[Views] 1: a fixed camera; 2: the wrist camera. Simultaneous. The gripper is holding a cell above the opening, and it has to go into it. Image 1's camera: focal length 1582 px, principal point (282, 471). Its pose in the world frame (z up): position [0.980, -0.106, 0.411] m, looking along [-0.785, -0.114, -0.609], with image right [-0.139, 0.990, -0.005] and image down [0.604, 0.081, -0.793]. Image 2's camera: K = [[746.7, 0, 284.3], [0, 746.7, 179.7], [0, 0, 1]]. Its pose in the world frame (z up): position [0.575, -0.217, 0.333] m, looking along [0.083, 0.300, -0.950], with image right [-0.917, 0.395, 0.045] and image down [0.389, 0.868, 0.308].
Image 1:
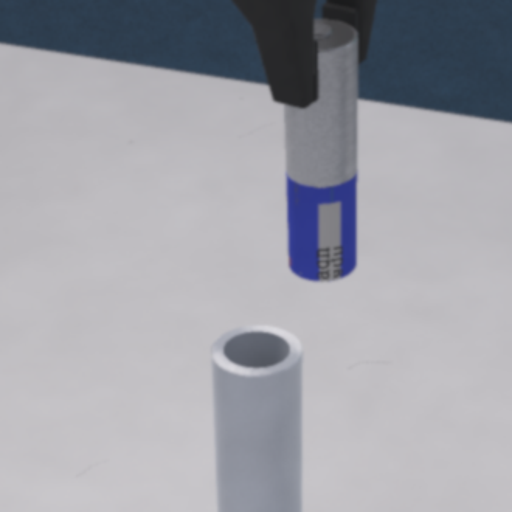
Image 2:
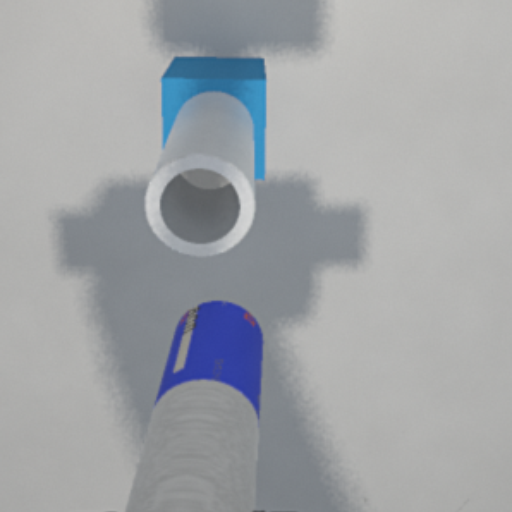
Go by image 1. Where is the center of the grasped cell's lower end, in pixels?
(322, 264)

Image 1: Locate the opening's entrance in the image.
(256, 349)

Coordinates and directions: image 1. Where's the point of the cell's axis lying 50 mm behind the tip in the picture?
(320, 91)

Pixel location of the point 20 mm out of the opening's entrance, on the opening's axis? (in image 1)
(255, 288)

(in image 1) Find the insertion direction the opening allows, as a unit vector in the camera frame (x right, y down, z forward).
[0.01, 0.79, 0.61]

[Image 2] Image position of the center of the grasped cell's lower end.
(218, 339)

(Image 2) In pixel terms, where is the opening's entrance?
(200, 206)

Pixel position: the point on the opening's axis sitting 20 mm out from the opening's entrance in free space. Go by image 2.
(194, 239)

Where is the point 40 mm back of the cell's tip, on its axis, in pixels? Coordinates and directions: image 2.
(197, 472)

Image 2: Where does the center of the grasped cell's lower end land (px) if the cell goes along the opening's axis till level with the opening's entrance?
(223, 276)

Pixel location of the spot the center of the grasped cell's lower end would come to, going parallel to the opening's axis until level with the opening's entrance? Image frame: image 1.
(321, 359)

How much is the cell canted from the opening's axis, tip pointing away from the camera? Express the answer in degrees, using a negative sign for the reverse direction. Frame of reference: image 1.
2

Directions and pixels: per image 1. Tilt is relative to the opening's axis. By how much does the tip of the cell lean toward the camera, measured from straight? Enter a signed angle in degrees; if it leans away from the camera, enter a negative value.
-2°

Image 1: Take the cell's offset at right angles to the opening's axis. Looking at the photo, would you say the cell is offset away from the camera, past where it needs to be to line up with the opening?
No

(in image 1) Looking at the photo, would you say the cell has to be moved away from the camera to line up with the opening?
Yes

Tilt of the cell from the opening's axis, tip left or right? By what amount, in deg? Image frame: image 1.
right, 1 degree

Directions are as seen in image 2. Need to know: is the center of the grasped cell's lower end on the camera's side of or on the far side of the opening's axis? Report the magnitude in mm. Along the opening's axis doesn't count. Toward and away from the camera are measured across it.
far side, 17 mm

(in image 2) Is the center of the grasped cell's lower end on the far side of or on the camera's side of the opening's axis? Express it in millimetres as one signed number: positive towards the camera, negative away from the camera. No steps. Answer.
-17
